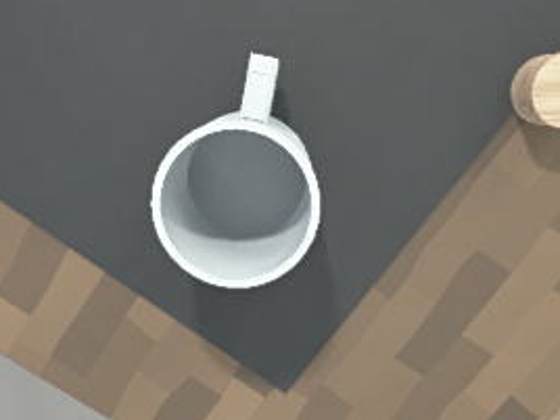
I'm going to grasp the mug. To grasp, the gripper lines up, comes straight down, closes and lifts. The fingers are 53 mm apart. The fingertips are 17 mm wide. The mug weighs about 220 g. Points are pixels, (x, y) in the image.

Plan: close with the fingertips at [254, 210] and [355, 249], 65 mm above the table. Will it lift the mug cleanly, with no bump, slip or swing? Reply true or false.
true
